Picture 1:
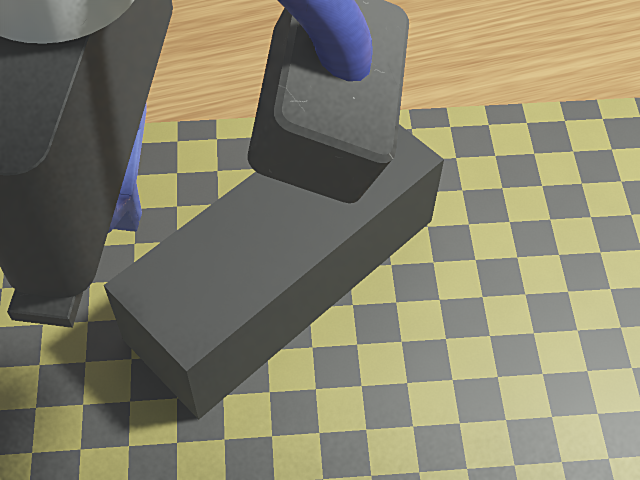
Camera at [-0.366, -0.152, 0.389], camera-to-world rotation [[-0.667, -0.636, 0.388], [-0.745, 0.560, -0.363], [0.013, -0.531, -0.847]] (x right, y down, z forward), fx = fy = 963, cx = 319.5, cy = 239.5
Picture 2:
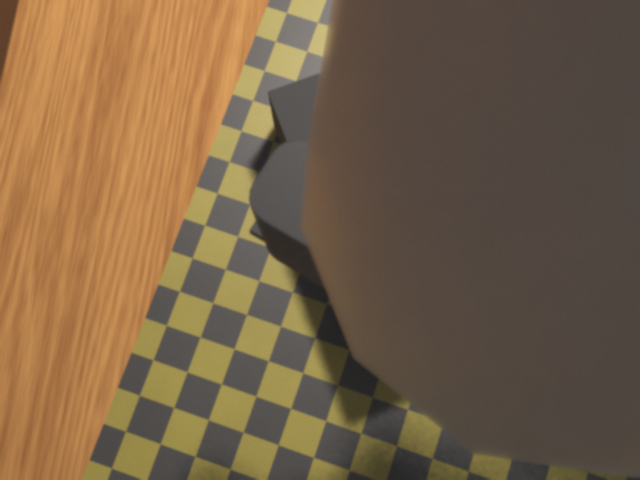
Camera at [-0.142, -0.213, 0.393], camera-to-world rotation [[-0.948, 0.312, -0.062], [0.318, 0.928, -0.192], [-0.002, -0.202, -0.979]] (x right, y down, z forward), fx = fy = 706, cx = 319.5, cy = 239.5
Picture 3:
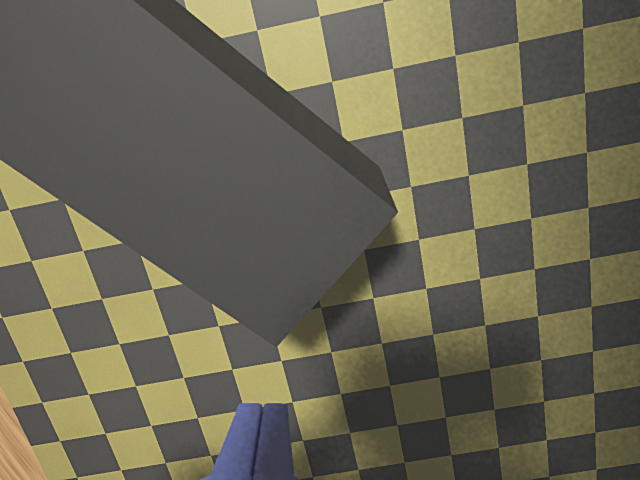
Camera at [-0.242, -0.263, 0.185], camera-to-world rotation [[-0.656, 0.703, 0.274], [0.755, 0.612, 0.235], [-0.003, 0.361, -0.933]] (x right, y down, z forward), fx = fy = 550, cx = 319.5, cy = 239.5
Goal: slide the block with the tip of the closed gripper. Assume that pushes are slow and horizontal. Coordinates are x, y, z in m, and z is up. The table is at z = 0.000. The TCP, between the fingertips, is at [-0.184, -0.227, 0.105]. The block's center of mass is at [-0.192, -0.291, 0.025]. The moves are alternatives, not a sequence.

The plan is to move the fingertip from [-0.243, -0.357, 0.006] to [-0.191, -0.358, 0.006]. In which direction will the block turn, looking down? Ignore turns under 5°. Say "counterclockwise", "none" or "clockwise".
counterclockwise

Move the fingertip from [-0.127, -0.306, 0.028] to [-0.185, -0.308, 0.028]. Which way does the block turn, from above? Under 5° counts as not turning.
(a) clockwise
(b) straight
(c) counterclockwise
a

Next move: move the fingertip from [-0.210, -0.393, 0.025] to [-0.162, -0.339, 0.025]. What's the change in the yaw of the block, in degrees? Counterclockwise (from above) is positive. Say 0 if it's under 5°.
21
